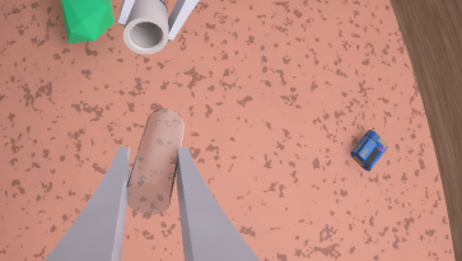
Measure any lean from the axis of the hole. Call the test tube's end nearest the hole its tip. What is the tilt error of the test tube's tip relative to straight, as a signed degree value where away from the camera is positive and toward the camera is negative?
+10°

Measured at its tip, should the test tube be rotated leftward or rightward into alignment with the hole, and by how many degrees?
Leftward, 9°

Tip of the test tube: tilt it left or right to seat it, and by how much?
Left by 9°

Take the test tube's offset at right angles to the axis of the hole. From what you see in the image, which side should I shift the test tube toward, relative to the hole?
The left

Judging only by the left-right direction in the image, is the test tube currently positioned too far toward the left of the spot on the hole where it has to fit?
No

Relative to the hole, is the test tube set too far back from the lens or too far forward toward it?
Too far forward toward the lens, 1.3 mm.
